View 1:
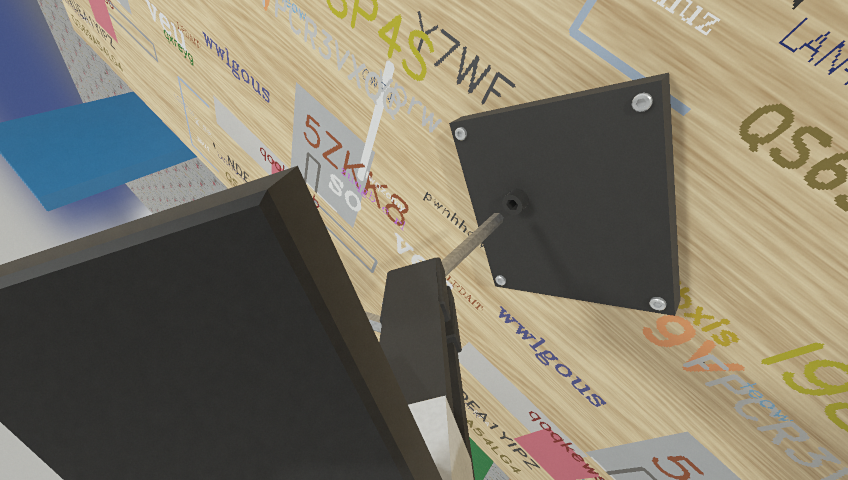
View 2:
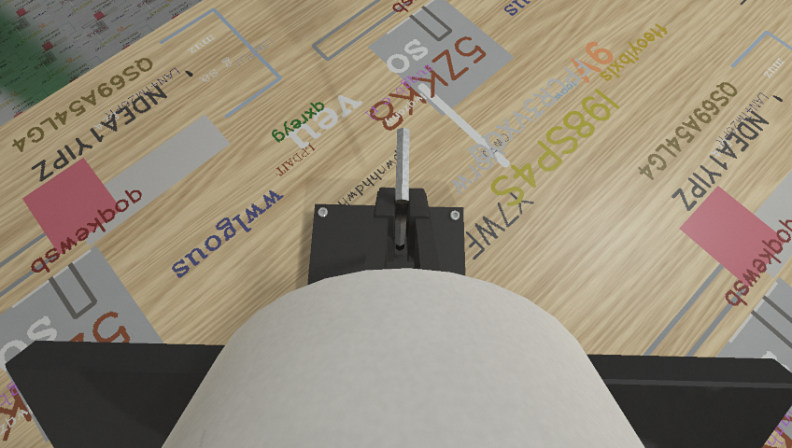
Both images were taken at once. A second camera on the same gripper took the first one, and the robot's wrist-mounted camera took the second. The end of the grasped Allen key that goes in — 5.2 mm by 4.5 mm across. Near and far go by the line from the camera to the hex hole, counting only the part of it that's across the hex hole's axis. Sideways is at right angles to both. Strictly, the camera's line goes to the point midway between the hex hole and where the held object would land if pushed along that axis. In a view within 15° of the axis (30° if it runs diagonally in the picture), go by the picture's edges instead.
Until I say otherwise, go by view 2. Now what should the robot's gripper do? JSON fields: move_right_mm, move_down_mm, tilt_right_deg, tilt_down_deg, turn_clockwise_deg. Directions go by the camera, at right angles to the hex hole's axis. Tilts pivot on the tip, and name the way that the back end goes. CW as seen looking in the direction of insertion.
{"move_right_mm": 0.1, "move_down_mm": 0.0, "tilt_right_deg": 0, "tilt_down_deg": 0, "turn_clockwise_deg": 0}
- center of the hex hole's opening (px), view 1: [512, 204]
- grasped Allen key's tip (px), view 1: [498, 217]
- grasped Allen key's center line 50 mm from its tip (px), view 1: [425, 285]
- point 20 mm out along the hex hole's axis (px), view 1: [488, 226]
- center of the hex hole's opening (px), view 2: [399, 246]
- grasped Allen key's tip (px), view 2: [400, 241]
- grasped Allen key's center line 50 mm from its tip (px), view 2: [401, 213]
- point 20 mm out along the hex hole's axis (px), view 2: [400, 237]
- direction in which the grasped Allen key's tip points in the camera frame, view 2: [0.00, 0.28, 0.96]
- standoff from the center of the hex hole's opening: 11.7 mm
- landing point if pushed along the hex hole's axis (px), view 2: [399, 246]
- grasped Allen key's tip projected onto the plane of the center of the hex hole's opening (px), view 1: [512, 205]
